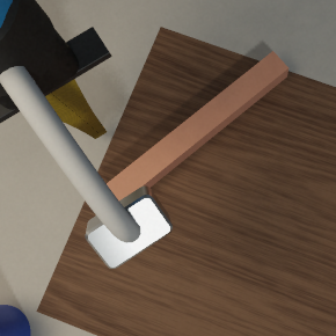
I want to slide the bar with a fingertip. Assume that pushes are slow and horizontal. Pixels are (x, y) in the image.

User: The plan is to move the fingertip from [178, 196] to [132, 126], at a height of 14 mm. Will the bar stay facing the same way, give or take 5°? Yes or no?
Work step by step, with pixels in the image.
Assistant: In the image, it goes mostly up.
The center of mass is at [199, 128].
The push's line passes left of the center of mass.
Pushing up, left of the center of mass, turns it clockwise.
Answer: No
